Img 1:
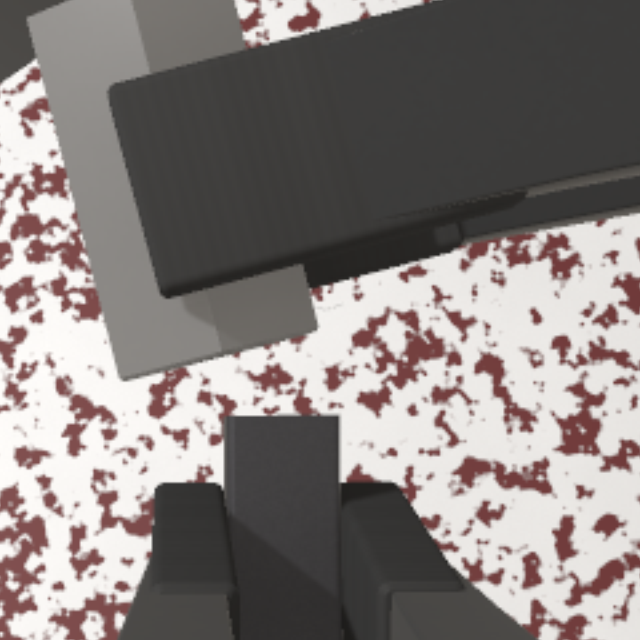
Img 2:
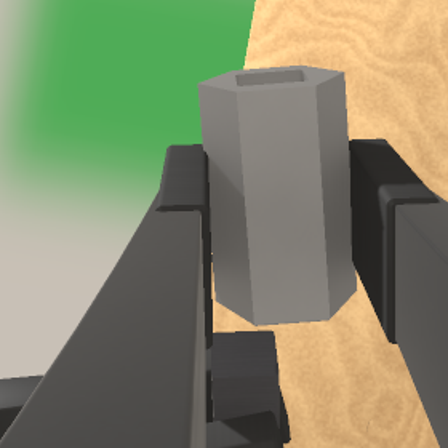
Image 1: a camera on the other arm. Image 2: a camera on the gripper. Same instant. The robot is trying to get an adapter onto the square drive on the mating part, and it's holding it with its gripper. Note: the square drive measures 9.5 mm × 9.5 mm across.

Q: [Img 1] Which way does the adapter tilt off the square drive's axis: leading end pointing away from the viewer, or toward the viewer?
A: away

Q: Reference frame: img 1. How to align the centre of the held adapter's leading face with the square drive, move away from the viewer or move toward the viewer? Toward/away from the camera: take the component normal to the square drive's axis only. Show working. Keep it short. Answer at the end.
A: Img 1: leading end at [217, 357], square drive at [279, 416]
Img 2: leading end at [286, 297], square drive at [243, 353]
Let g be the gap along the axis, d the offset away from img 1's camera, and s the offset to the right in img 1
s ≈ -5.5 mm
In img 1 it looks 5.4 mm out along the axis: 1.0 g - 0.02 d = 5.4
In img 2 it looks 6.5 mm across the axis (right is positive): 1.0 d - 0.02 s = 6.5
Solving: g = 5.5 mm, d = 6.4 mm
Final answer: toward

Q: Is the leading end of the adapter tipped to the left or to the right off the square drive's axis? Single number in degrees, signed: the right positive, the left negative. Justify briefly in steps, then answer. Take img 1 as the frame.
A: Leading end at [217, 357]
30 mm back along its center line: [135, 38]
If it were straight, that would be at [215, 31]
The difference has a component of 79.8 px to the left
At about 10.91 px/mm, that's 79.8 / 10.91 = 7.3 mm
Its rear end leans asin(7.3 / 30) = 14° that way, so its leading end points to the right
Final answer: 14

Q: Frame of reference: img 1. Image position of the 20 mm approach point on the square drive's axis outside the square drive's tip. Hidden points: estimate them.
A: [278, 186]

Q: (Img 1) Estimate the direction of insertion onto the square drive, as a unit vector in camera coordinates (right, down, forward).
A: [0.00, 1.00, -0.05]

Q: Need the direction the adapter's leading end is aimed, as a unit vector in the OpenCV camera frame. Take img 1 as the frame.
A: [0.25, 0.97, 0.00]

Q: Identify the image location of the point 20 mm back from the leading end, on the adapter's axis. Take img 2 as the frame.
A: [277, 165]

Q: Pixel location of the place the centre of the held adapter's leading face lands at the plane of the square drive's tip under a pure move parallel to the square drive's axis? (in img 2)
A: [286, 327]

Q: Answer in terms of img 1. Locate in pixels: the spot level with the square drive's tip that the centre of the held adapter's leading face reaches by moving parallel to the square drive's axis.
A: [217, 418]

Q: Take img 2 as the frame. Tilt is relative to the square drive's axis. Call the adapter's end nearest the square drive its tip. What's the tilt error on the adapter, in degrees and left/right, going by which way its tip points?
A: 3° right
